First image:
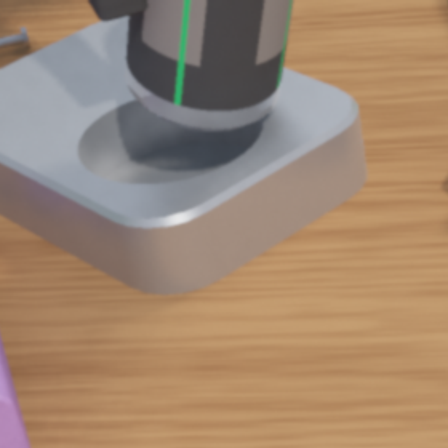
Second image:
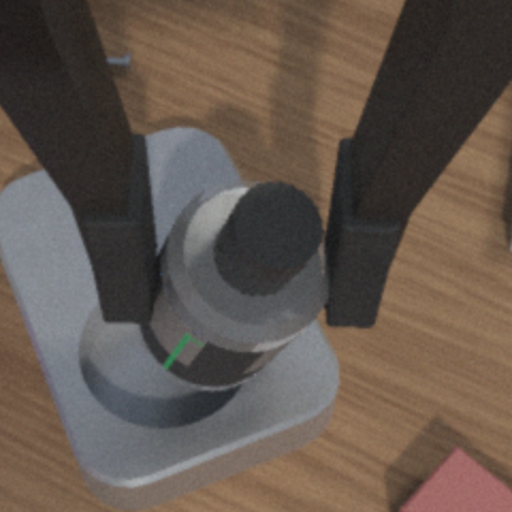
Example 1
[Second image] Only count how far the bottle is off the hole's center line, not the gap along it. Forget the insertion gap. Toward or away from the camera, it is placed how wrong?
Too far away from the camera
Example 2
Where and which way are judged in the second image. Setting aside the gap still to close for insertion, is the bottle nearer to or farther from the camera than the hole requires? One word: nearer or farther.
farther
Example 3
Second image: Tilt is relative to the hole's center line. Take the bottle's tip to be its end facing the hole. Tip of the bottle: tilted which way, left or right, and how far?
11.9° to the left
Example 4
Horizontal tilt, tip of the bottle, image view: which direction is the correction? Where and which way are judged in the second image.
Right
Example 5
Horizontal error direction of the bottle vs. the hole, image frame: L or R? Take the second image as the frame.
R
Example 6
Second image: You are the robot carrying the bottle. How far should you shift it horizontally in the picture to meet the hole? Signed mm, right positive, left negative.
-7.1 mm
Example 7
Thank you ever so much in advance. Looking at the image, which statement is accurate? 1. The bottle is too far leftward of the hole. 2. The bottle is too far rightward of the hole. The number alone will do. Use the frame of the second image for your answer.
2
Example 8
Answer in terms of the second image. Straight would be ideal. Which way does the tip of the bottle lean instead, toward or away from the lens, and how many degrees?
Away from the lens, 12.9°
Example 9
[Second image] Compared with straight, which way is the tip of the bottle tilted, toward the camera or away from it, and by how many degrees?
Away from the camera, 12.9°
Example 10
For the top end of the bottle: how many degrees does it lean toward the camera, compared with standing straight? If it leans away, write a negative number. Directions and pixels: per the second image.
+12.9°
